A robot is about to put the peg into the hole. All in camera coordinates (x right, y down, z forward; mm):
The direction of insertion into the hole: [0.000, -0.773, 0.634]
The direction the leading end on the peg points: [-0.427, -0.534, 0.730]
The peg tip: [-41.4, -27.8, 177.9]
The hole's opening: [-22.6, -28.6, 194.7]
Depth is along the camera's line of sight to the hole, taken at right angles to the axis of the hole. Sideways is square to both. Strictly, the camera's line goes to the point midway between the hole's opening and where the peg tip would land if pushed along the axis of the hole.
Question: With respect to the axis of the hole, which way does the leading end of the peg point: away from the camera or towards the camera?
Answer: away

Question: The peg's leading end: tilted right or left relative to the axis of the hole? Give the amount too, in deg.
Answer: 21° left

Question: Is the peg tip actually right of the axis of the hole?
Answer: no

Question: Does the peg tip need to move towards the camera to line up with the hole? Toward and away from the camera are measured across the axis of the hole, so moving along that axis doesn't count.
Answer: no
